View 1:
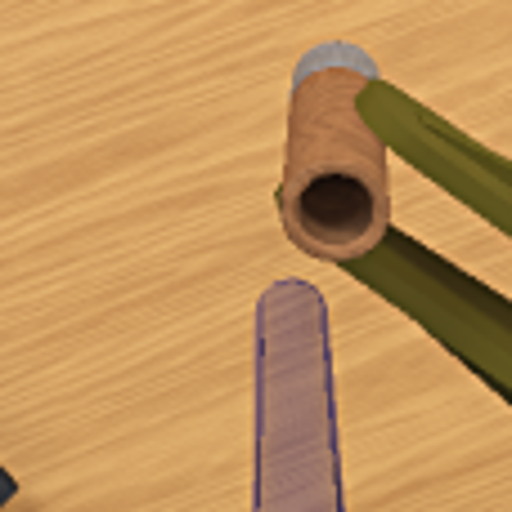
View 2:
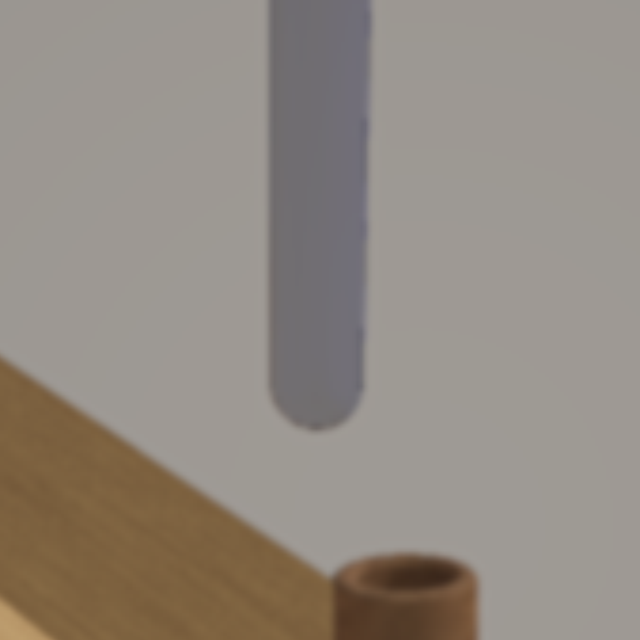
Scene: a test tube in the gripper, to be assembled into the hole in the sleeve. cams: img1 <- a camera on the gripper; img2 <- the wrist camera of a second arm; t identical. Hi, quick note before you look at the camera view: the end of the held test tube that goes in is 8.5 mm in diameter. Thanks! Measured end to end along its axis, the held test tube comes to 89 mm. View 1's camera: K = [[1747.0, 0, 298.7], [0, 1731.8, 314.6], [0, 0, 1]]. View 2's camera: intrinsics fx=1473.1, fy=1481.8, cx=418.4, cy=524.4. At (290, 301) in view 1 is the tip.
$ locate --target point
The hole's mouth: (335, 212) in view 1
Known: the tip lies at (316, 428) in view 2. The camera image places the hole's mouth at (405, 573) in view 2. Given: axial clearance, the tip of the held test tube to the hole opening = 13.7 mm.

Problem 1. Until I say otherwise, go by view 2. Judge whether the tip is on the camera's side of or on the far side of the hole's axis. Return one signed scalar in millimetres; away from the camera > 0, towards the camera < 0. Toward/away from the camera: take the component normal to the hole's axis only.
0.6
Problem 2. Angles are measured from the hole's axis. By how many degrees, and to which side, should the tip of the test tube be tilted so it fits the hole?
2° to the right
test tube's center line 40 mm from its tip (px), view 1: (296, 461)
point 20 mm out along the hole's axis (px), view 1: (334, 275)
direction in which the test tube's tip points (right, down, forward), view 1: [-0.02, -0.40, 0.92]
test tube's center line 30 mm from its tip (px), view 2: (319, 81)
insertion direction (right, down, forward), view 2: [0.01, 0.96, 0.28]
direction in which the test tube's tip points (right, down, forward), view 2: [-0.03, 0.95, 0.30]
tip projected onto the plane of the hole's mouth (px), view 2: (320, 573)
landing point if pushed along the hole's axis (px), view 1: (293, 256)
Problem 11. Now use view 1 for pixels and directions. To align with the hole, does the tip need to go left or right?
right
